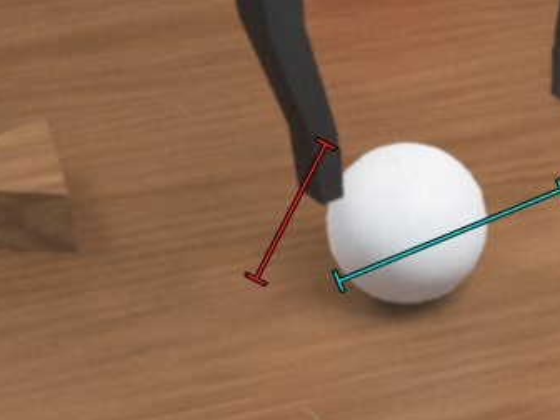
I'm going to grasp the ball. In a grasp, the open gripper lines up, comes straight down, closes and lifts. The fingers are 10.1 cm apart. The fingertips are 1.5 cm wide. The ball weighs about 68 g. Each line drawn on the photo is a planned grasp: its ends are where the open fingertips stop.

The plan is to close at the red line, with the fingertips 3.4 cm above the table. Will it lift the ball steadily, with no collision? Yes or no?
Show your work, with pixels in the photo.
Open fingertips: [255, 279] and [325, 143]
Way in: clear.
Between the pads: nothing. They close 0.7 cm to the side of it.
Answer: No
